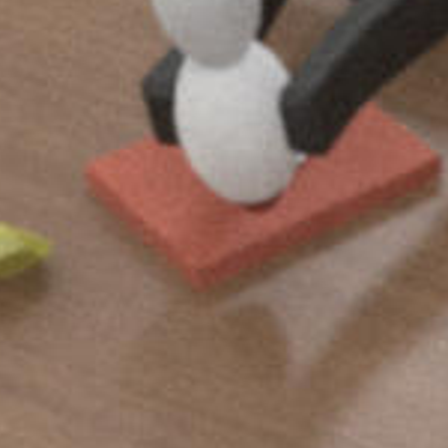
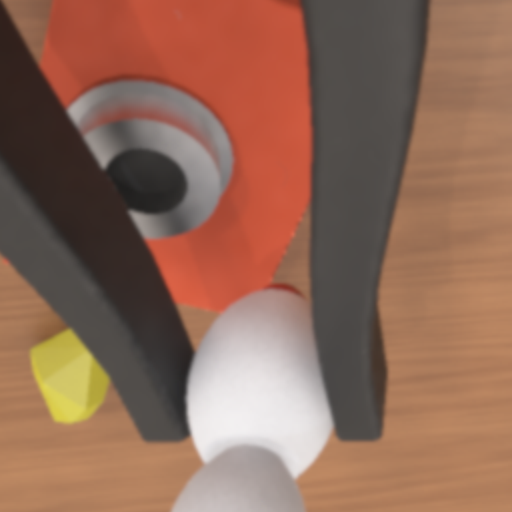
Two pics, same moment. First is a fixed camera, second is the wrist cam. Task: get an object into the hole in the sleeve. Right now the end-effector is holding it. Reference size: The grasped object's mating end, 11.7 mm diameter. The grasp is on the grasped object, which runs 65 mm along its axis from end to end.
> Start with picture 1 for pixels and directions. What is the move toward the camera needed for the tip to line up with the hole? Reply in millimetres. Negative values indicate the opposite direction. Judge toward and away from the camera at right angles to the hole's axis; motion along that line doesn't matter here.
-31.7
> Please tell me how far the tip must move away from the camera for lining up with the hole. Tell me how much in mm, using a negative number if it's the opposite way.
31.7
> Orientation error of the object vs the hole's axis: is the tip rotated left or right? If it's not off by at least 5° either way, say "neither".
Right
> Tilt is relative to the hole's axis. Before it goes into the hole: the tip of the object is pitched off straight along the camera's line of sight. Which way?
Toward the lens
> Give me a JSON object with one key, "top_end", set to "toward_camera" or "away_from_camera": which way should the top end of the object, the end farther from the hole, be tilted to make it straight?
{"top_end": "toward_camera"}
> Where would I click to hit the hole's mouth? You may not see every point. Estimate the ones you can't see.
(250, 116)
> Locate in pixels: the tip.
(261, 203)
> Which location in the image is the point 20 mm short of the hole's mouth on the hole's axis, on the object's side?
(245, 40)
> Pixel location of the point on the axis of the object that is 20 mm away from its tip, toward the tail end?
(240, 122)
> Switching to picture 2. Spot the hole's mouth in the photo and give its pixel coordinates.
(146, 182)
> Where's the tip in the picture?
(283, 297)
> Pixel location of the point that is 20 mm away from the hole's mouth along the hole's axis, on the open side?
(141, 271)
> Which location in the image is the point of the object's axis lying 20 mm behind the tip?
(267, 383)
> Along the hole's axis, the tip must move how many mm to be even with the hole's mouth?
0.9 mm
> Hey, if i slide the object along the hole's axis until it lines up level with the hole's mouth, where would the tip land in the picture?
(283, 294)
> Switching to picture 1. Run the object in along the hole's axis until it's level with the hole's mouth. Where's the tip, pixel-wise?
(262, 206)
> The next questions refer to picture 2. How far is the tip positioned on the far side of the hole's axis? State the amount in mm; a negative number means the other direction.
23.1
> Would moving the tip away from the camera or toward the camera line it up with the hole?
Toward
